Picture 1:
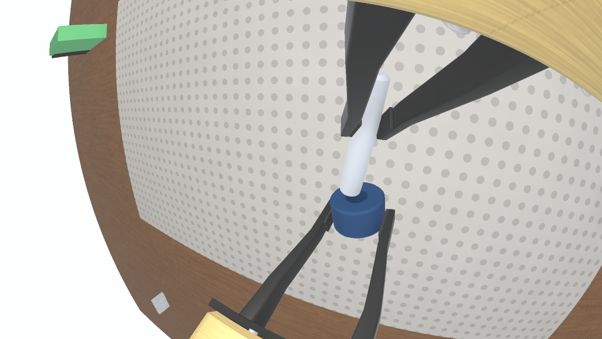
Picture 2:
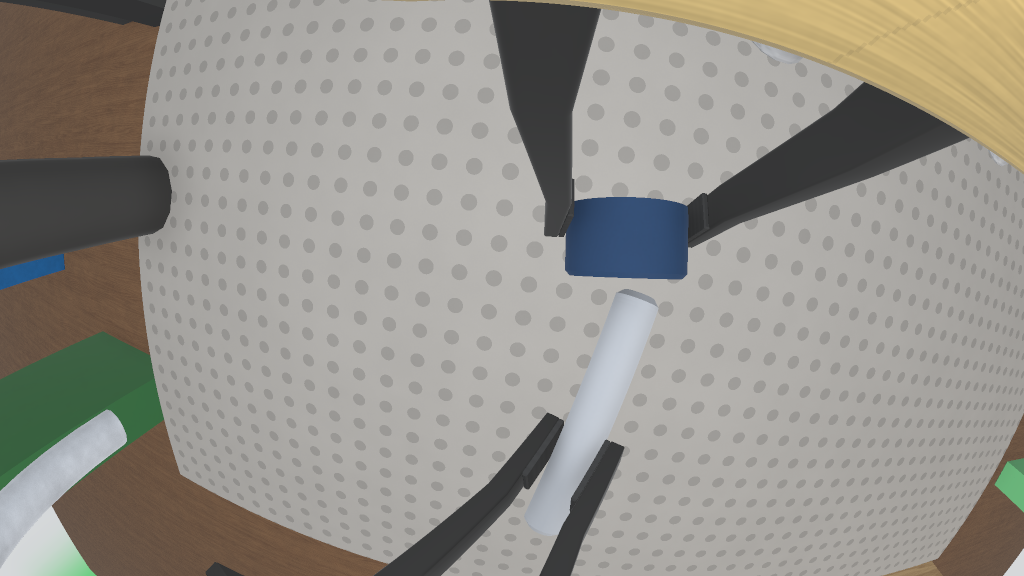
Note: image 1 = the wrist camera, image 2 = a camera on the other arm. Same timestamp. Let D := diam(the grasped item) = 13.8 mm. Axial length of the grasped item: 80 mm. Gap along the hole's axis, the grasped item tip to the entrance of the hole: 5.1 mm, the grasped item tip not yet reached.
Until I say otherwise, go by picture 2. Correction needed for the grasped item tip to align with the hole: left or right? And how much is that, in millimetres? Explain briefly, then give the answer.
Tip at [639, 294], hole at [626, 277]
Gap along the axis ≈ 5.1 mm
Pushed straight in, it lands at [640, 277]
Its miss has a component of 13.3 px right
Scale that way ≈ 3.28 px/mm
Offset = 13.3 / 3.28 = 4.1 mm
=> left, 4.1 mm
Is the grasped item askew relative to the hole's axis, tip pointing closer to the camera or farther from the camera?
farther
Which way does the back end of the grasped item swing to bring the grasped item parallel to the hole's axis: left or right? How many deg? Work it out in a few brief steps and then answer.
Tip at [639, 294]
50 mm back along its center line: [578, 447]
If it were straight, that would be at [627, 449]
The difference has a component of 47.5 px left
At about 3.17 px/mm, that's 47.5 / 3.17 = 15.0 mm
Its back end leans asin(15.0 / 50) = 17° that way, so its tip points right
=> right, 17°
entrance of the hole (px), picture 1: [356, 196]
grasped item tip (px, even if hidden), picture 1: [349, 190]
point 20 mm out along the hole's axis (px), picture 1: [353, 170]
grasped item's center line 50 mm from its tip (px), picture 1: [365, 125]
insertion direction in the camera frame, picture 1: [0.20, 0.87, 0.45]
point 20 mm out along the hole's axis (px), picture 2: [623, 342]
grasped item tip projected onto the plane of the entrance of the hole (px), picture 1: [350, 197]
